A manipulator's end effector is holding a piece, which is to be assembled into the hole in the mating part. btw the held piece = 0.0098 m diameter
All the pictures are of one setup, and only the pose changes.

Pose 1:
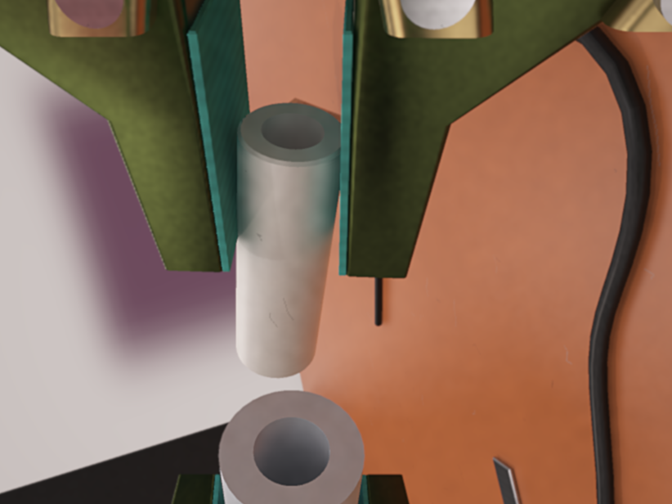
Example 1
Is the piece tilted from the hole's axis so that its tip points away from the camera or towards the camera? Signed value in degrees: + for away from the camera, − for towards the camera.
2

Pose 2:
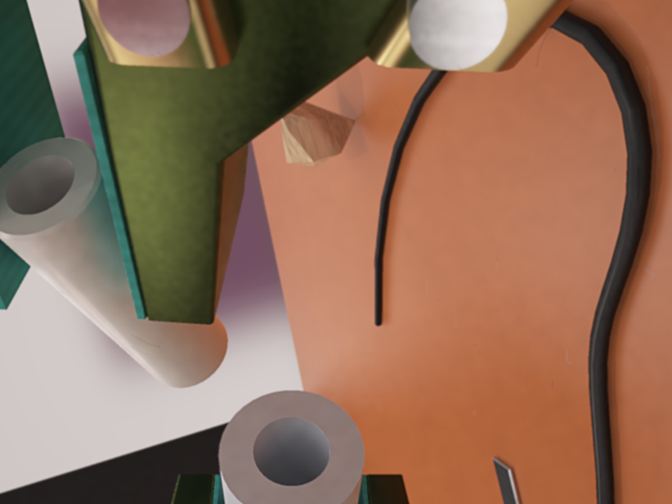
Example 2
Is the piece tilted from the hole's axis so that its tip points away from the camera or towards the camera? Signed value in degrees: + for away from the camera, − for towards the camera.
13

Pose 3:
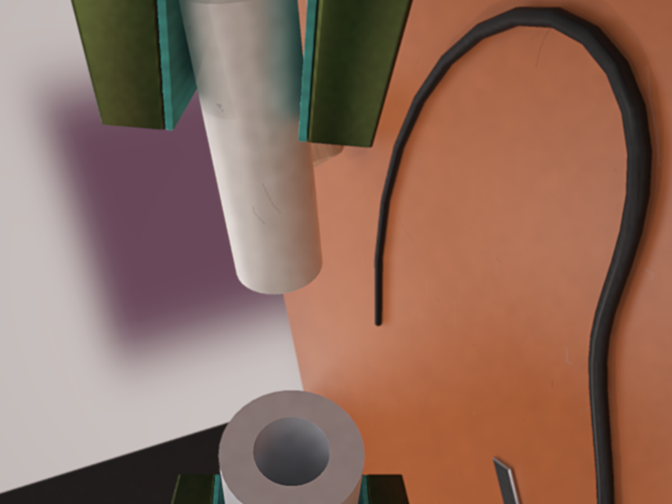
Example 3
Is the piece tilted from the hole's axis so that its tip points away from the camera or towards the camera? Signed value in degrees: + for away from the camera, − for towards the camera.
-3

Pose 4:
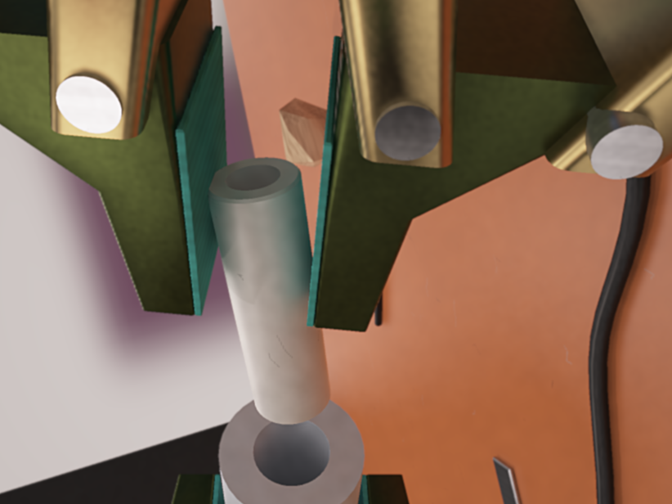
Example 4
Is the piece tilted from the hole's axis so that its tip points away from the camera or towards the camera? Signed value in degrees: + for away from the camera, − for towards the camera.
-9

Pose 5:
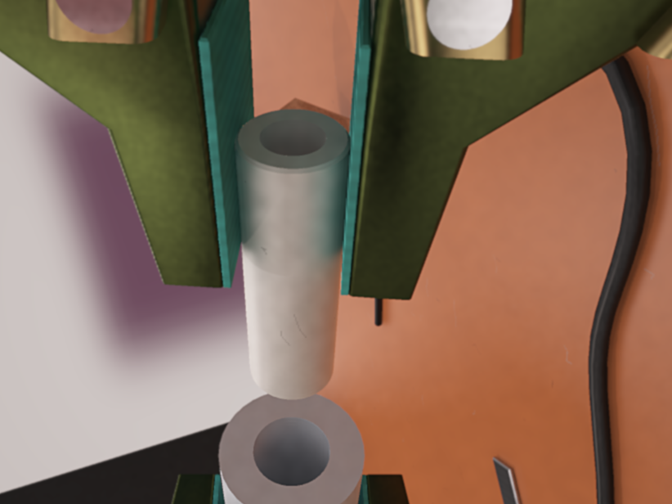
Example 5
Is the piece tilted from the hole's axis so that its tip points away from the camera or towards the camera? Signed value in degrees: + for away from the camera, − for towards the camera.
0

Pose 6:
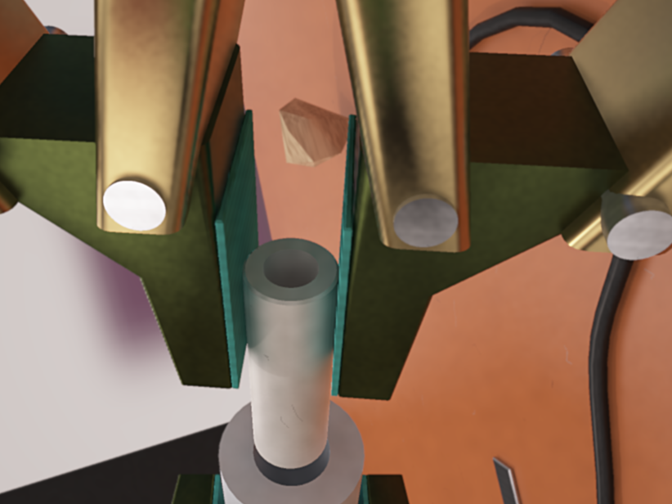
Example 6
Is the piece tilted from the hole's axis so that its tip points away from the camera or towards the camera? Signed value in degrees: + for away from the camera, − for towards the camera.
0

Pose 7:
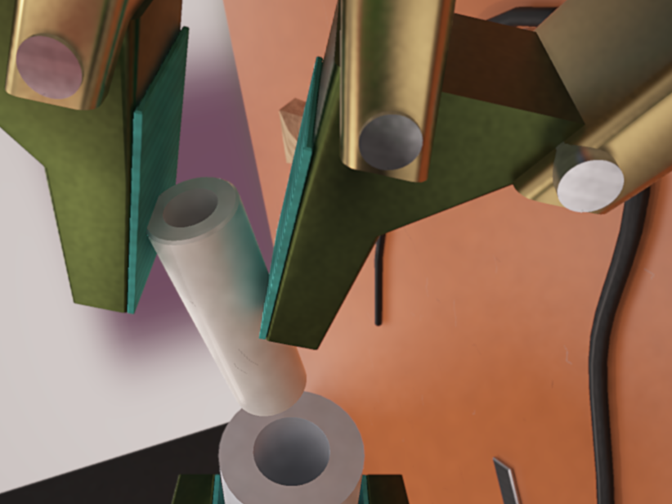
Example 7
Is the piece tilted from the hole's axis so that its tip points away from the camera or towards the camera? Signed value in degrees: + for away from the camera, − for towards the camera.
2

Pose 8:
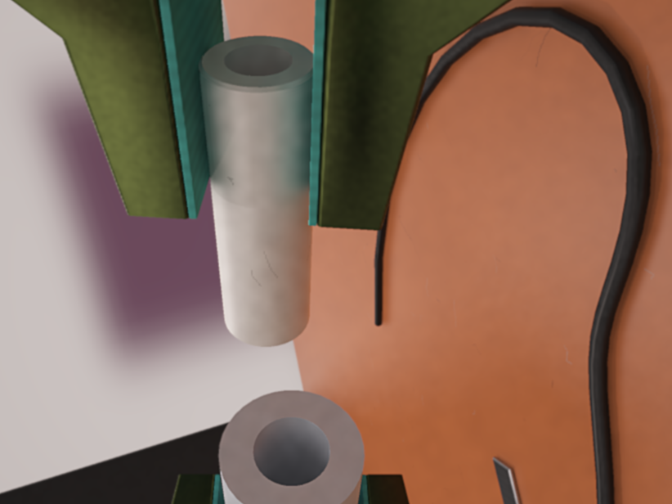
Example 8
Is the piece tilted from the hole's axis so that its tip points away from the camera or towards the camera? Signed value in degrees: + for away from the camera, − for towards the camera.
0
